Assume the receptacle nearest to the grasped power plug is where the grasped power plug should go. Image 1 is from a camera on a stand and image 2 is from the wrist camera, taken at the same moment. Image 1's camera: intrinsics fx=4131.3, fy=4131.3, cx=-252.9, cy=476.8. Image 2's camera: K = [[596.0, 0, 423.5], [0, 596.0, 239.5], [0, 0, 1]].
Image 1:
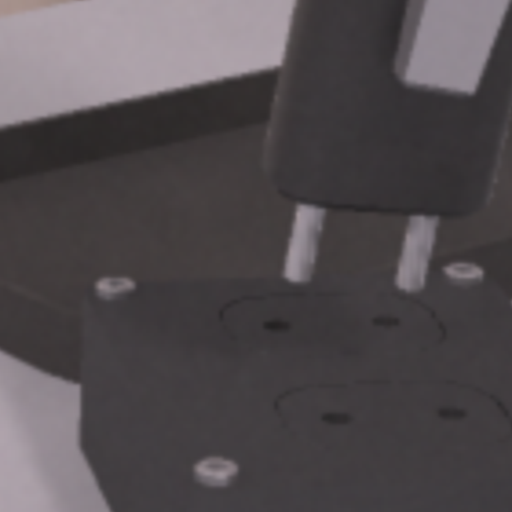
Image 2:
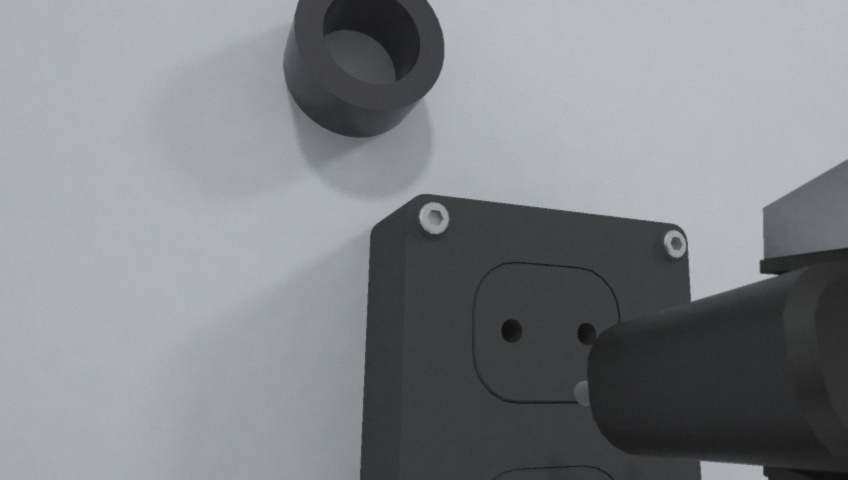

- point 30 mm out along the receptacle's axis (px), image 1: (405, 242)
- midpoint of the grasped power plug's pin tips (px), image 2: (629, 394)

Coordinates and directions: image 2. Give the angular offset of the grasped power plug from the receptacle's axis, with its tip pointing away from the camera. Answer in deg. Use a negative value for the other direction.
7

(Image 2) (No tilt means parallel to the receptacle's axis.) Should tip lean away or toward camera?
toward
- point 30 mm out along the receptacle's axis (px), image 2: (644, 328)

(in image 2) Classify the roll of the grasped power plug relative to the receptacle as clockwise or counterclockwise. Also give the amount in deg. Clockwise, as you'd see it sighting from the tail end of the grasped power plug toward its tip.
0 degrees
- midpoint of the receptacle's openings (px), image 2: (550, 332)

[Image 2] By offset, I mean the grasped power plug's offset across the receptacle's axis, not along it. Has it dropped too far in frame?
Yes

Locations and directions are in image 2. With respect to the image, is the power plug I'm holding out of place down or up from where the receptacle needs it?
down
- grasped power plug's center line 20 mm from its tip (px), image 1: (377, 173)
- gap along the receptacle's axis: 19.0 mm
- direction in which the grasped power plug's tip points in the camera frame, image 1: [-0.13, 0.87, 0.48]
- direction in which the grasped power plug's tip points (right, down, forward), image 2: [-0.23, 0.29, 0.93]
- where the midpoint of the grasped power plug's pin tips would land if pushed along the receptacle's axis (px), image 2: (571, 387)

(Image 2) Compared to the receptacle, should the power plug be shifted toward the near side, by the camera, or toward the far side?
Toward the near side, 5.3 mm.

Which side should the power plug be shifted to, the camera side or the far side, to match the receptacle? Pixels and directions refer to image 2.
The camera side, 5.3 mm.

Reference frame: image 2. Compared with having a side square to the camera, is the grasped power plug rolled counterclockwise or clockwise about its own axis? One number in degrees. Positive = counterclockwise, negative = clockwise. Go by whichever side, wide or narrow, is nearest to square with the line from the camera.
-5

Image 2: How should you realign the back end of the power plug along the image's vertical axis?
Tilt it down
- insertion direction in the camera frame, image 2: [-0.35, 0.17, 0.92]
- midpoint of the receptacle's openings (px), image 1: (394, 415)
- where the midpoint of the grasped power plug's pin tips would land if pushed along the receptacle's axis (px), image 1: (346, 391)
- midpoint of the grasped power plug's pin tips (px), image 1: (352, 283)
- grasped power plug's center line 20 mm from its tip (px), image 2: (699, 387)
